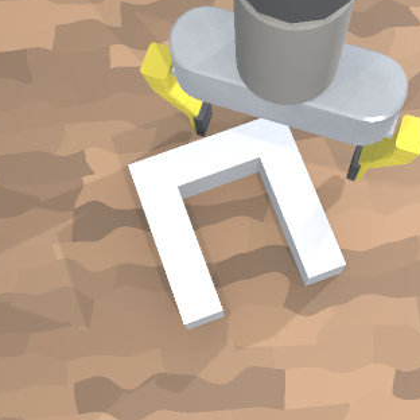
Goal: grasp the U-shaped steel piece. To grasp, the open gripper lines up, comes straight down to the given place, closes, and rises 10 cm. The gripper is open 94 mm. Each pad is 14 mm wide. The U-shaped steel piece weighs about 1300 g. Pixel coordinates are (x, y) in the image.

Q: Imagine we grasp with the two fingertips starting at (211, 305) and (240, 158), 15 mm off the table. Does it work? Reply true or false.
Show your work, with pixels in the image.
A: Way in: a finger hits the U-shaped steel piece at (215, 313).
Answer: false
